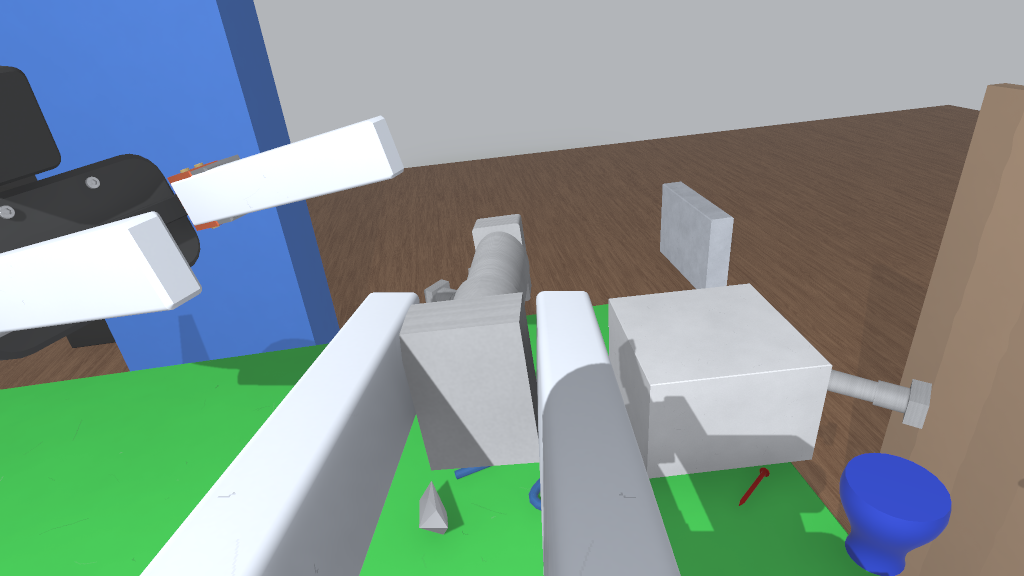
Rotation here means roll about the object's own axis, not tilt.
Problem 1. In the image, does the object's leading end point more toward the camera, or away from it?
away
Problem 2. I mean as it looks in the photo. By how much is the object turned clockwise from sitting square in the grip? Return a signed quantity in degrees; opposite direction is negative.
-8
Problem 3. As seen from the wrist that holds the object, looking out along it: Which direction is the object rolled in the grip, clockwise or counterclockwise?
counterclockwise
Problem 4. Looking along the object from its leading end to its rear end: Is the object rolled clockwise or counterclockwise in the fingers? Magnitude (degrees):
clockwise, 8°
